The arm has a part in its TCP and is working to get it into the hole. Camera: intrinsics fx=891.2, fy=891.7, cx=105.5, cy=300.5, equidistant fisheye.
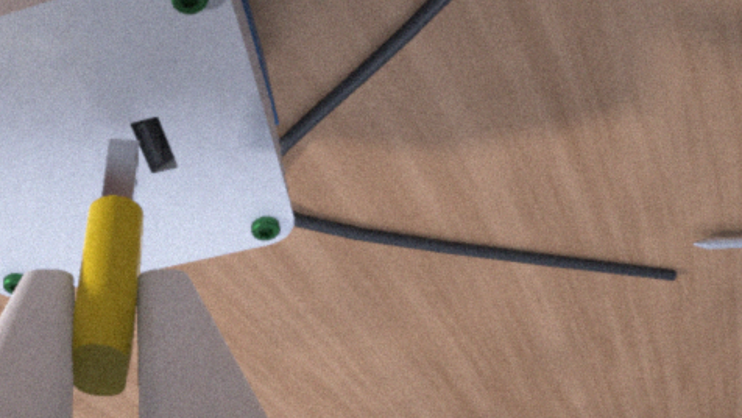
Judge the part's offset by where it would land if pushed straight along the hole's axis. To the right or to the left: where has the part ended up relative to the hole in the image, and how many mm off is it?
To the left, 5.1 mm
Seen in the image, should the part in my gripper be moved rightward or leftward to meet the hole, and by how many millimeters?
Rightward, 5.1 mm
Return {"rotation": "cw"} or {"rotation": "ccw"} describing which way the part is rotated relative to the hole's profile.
{"rotation": "cw"}
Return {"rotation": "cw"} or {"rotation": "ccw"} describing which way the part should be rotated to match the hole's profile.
{"rotation": "ccw"}
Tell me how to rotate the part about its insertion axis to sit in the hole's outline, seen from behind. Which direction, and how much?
Counterclockwise, 19 degrees
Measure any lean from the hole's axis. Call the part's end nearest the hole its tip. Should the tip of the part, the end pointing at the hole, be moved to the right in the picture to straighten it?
No
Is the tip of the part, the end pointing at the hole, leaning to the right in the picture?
Yes
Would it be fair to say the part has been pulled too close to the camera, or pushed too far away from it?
pulled
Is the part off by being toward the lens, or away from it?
Toward the lens, 7.0 mm.
